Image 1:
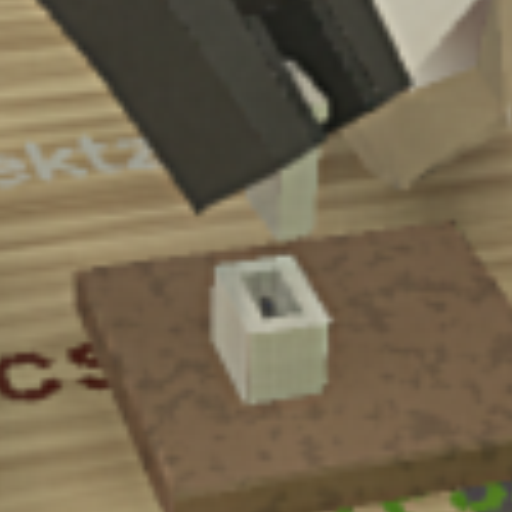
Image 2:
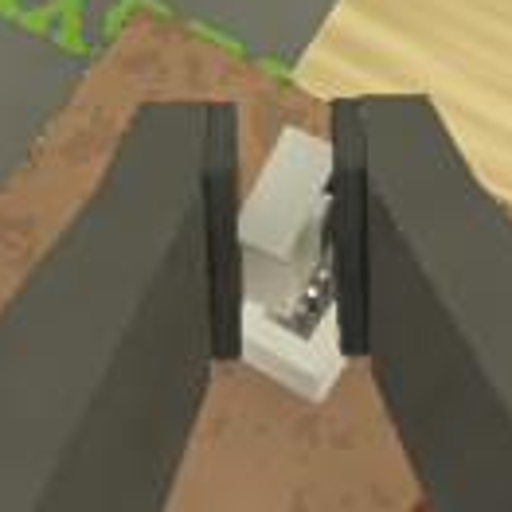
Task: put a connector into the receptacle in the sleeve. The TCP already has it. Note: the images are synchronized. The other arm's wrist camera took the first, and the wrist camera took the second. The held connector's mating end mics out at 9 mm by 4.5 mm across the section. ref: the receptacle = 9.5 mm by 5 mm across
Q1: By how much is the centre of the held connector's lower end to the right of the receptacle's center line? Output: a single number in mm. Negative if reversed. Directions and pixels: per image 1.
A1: 0.3
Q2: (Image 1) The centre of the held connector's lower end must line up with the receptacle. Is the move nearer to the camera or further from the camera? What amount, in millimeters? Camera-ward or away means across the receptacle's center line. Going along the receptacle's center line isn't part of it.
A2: Nearer, 2.0 mm
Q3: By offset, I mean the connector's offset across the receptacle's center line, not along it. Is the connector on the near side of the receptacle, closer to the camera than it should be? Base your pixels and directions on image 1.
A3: No
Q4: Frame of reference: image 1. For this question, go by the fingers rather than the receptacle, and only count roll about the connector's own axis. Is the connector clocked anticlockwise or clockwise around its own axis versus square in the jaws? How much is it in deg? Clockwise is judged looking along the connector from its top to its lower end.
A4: Clockwise, 28°
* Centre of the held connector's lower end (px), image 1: (279, 218)
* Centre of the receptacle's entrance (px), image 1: (271, 293)
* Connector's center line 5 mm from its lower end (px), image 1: (281, 182)
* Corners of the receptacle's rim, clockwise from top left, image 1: (239, 274), (278, 269), (304, 313), (263, 319)
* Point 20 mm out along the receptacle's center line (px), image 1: (281, 147)
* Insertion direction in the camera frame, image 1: [-0.07, 0.79, 0.61]
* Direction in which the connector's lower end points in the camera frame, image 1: [-0.06, 0.77, 0.64]
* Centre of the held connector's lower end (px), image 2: (288, 266)
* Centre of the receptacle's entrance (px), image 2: (311, 287)
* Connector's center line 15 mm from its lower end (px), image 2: (286, 205)
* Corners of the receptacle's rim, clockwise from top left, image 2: (314, 233), (360, 259), (307, 342), (262, 315)
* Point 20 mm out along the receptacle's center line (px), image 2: (304, 214)
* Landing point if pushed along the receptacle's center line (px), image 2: (292, 297)
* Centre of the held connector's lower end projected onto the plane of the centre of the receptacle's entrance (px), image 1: (274, 284)
